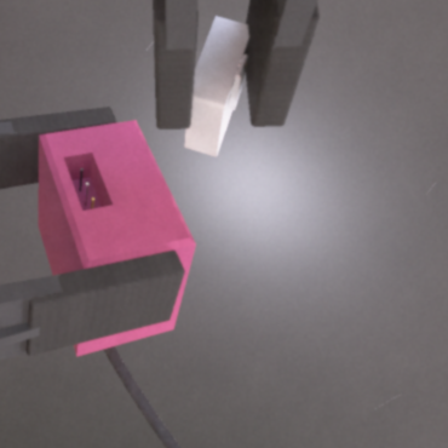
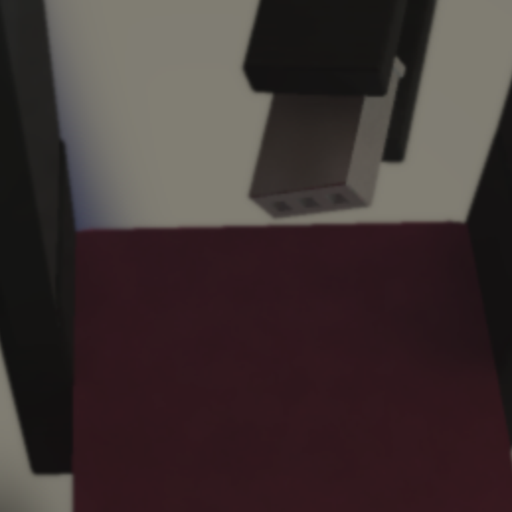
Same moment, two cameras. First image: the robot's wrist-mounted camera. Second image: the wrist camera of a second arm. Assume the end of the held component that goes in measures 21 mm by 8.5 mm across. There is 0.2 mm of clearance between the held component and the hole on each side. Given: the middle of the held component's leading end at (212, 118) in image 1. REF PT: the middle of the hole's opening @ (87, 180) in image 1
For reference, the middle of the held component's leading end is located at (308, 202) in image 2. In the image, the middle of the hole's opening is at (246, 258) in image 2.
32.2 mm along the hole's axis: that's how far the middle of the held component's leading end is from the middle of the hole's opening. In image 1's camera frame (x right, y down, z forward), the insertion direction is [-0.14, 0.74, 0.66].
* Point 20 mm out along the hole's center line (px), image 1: (91, 131)
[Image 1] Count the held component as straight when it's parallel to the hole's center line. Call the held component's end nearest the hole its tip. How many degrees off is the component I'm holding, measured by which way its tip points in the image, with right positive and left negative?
5°
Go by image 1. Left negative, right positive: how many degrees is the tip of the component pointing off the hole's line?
5°
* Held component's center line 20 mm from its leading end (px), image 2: (330, 104)
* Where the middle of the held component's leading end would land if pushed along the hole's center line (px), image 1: (193, 198)
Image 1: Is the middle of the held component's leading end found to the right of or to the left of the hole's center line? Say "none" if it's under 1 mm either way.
Right
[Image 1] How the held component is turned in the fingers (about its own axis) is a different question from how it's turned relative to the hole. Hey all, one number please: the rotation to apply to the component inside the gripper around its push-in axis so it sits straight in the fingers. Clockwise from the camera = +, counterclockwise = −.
-21°
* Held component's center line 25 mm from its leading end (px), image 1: (219, 66)
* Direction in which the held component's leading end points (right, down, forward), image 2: [-0.23, 0.94, -0.25]
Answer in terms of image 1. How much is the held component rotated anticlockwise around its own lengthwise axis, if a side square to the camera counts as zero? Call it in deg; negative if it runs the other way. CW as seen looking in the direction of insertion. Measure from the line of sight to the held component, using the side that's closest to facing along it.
-11
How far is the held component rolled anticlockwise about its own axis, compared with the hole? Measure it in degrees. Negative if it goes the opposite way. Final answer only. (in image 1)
-38
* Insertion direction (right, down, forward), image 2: [0.04, 0.88, -0.48]
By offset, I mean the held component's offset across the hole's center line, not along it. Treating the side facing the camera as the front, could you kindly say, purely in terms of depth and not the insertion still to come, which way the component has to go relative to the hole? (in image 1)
Toward the back
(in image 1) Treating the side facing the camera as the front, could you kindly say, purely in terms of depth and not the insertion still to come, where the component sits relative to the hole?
In front of it
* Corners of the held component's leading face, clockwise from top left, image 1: (208, 81), (239, 90), (216, 157), (184, 147)
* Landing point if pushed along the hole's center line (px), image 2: (325, 358)
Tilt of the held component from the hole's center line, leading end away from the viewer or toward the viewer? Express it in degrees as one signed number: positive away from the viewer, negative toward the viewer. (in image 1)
+20
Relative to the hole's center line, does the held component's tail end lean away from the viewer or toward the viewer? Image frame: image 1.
Toward
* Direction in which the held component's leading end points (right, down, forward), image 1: [-0.02, 0.48, 0.88]
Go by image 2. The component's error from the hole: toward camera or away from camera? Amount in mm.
Away from camera, 29.6 mm.
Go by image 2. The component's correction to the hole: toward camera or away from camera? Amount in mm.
Toward camera, 29.6 mm.
